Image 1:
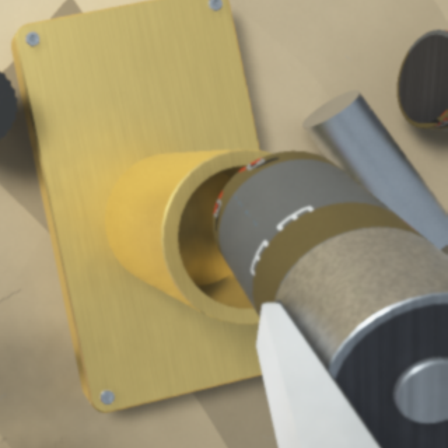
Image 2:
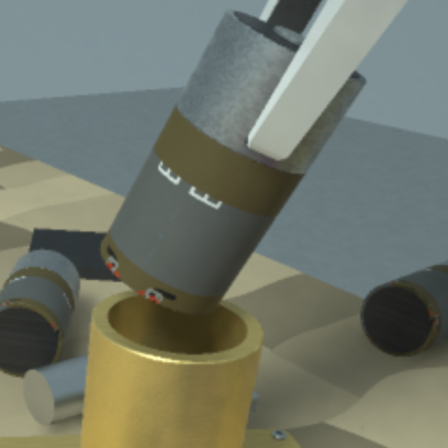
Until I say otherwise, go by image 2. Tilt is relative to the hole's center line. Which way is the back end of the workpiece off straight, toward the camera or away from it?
Toward the camera, by 3°.

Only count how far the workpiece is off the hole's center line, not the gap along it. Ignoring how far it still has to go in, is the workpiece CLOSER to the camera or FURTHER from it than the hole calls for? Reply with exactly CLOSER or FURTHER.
FURTHER

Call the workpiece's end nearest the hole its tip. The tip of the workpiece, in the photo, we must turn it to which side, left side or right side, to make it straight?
right

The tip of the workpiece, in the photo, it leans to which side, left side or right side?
left

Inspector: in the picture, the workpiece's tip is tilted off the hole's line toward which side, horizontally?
Left

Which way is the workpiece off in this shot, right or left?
It's off to the left.

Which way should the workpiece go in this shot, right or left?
It should go right.
